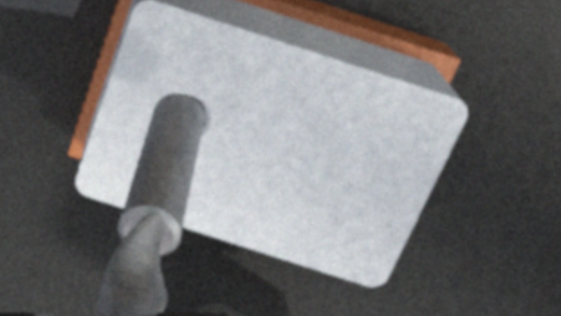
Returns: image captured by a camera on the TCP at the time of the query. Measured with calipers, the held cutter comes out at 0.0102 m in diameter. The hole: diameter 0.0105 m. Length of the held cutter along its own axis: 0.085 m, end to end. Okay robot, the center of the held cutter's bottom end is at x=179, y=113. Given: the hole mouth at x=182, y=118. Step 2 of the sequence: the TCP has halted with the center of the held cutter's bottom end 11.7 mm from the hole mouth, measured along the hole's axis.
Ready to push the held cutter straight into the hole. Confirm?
Not yet. Tilt the held cutter's tail end 7.4 deg right and 8.8 deg toward the camera, pivoting on its leading end. Move the held cutter 0.5 mm right and 5.9 mm away from the camera. Then slide it straight in.
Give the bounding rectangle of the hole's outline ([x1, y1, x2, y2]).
[157, 95, 207, 141]
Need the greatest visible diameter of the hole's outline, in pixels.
50 px
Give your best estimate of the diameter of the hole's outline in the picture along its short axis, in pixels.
46 px
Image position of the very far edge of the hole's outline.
x=182, y=141
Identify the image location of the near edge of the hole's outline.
x=182, y=94
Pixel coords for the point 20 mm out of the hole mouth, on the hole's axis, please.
x=182, y=158
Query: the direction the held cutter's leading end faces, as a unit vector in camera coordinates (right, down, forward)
[0.21, -0.46, 0.86]
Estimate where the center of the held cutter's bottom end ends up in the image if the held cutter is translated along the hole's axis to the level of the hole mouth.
x=179, y=91
